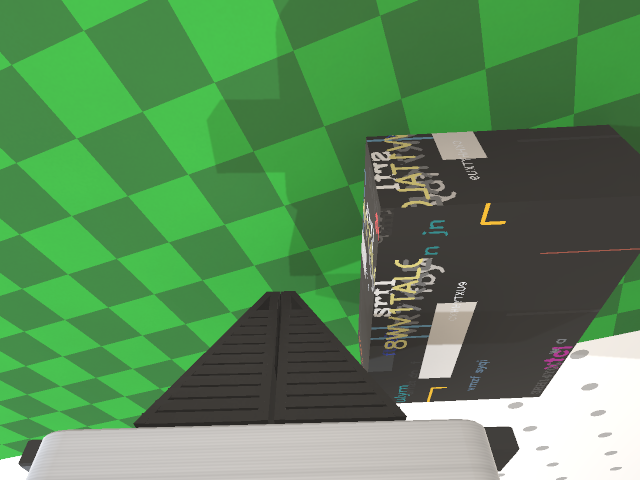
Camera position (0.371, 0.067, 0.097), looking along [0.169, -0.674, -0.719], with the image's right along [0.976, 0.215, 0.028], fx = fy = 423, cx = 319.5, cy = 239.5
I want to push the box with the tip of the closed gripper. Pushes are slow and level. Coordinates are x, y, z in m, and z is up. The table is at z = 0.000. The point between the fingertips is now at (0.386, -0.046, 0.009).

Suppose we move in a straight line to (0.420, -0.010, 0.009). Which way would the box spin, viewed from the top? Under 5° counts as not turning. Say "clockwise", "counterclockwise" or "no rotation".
clockwise
